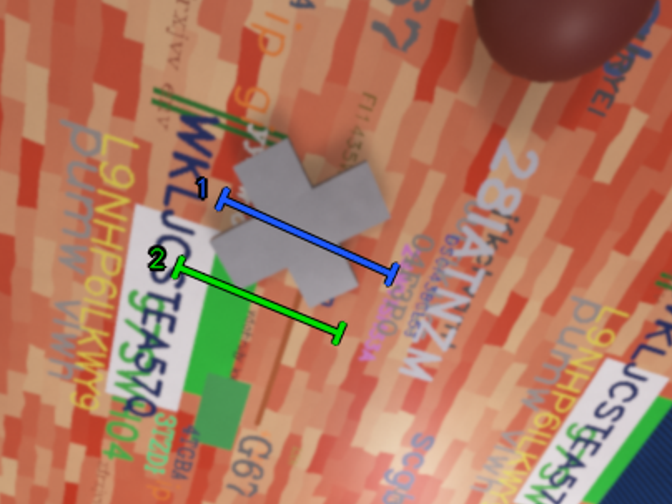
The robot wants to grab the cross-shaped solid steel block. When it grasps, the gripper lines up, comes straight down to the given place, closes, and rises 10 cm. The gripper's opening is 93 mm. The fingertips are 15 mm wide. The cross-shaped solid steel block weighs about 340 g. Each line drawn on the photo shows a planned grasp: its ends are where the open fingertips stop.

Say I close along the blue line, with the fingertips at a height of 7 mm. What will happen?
It's held firmly, and lifts cleanly.
